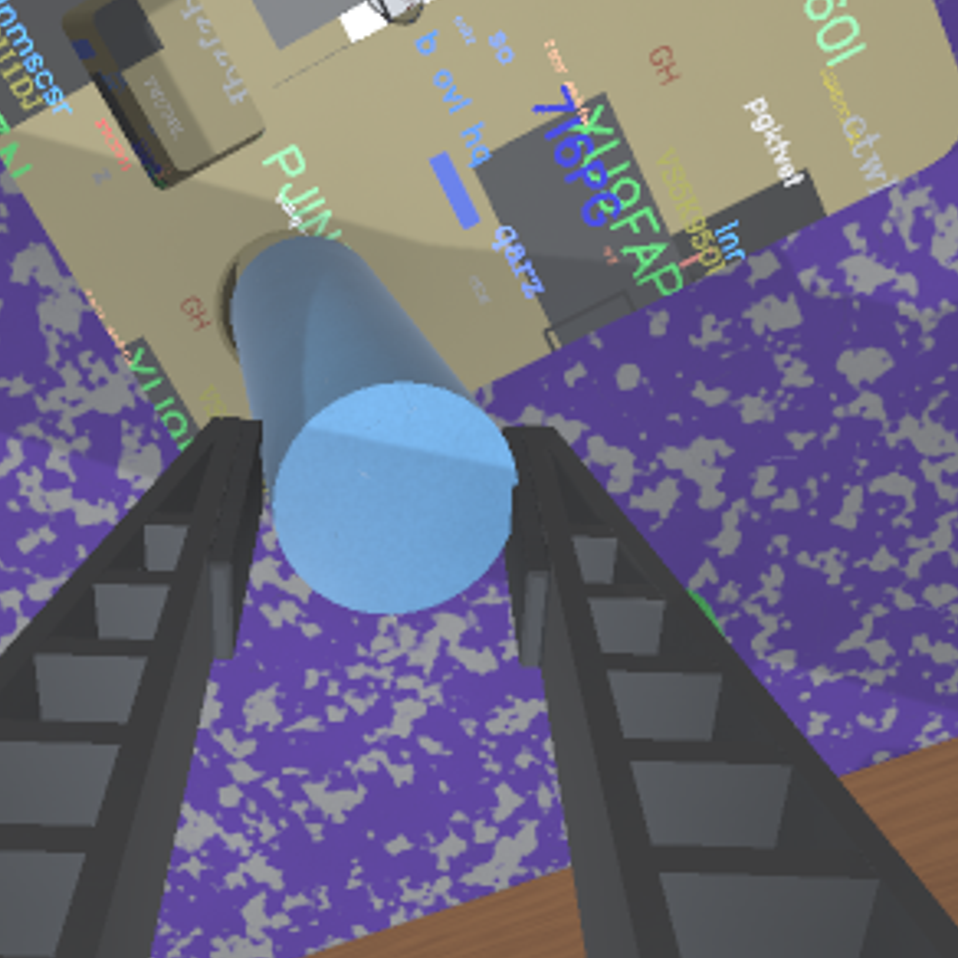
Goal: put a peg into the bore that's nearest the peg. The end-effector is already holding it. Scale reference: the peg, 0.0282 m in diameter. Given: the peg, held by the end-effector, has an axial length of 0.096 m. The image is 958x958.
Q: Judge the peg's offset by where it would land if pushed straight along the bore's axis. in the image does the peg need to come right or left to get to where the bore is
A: left
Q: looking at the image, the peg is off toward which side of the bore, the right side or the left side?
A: the right side
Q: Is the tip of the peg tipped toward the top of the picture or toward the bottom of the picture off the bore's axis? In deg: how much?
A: 1° down
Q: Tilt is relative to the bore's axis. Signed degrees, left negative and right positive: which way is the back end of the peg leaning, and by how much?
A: +10°
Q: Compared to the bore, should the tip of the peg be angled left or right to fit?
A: Right.
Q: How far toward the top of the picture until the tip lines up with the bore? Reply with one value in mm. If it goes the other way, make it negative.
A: -1
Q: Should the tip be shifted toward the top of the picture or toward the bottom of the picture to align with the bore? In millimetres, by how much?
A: 1 mm down
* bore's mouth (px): (296, 310)
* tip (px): (307, 311)
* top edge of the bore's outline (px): (295, 234)
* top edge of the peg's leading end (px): (306, 235)
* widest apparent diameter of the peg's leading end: 152 px
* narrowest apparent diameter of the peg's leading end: 147 px
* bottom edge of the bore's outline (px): (297, 383)
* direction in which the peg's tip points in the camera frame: [-0.14, -0.31, 0.94]
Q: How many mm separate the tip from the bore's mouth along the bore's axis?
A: Hard to tell when looking along the axis: roughly 0 to 24 mm. A side view would help.
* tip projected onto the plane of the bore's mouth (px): (308, 307)
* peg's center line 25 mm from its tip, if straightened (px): (297, 348)
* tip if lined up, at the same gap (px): (295, 315)
